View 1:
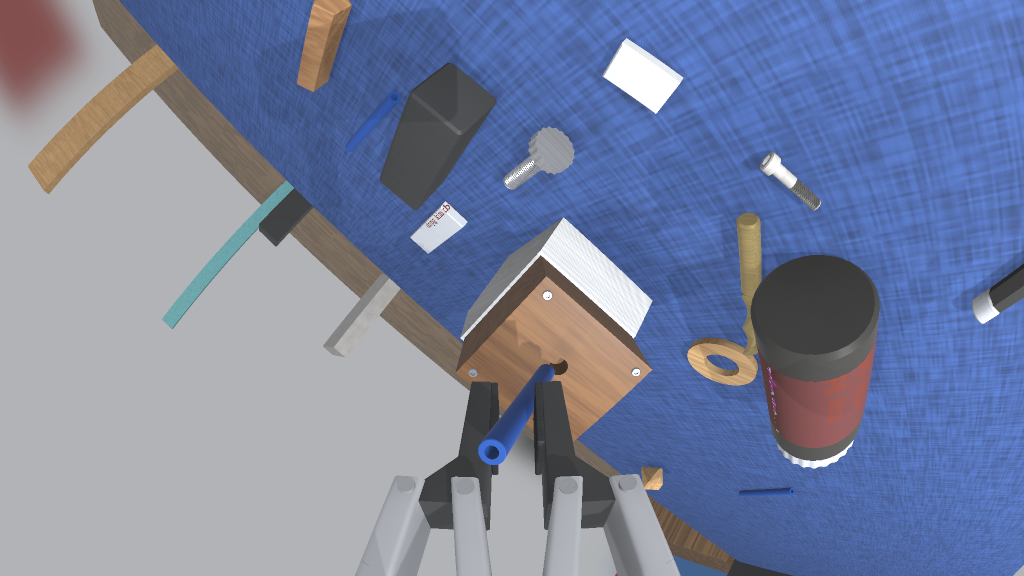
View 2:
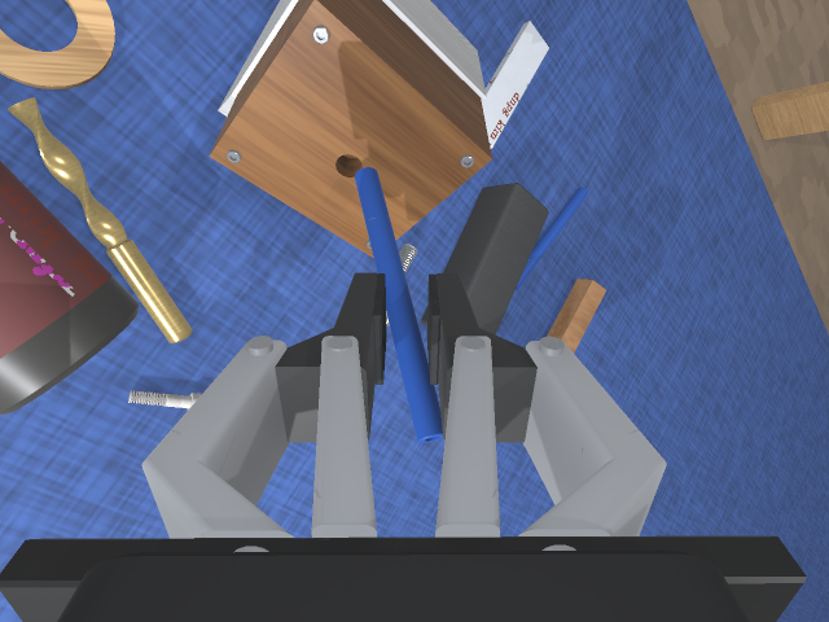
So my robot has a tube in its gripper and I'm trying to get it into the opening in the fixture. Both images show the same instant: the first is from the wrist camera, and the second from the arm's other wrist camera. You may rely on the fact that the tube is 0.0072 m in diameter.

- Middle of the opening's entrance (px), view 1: (558, 366)
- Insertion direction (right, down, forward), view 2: [-0.01, -0.77, 0.63]
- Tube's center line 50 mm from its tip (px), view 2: (403, 321)
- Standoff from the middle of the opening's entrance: 4.9 mm
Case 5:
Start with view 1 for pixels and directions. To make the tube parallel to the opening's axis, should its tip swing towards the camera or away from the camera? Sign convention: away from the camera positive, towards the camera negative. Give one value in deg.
-16
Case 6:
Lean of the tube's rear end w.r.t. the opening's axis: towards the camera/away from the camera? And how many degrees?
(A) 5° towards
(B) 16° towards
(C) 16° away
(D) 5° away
B
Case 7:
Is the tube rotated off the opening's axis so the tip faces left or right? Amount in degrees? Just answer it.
Right, 11°
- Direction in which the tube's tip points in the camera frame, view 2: [-0.23, -0.88, 0.42]
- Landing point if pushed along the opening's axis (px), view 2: (367, 166)
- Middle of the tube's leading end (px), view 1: (546, 372)
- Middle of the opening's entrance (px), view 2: (349, 166)
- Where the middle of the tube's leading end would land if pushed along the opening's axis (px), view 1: (545, 366)
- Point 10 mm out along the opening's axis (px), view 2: (346, 185)
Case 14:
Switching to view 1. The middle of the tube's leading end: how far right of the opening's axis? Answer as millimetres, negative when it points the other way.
-5.6
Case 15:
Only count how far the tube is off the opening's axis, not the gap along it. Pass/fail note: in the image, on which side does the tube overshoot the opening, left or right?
Left
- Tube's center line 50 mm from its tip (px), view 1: (519, 411)
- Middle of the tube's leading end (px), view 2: (366, 175)
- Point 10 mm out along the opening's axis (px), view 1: (560, 377)
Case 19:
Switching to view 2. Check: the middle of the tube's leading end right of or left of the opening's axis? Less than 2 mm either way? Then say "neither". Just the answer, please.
Right
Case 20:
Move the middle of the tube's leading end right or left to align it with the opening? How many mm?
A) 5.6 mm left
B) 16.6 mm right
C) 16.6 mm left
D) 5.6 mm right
A
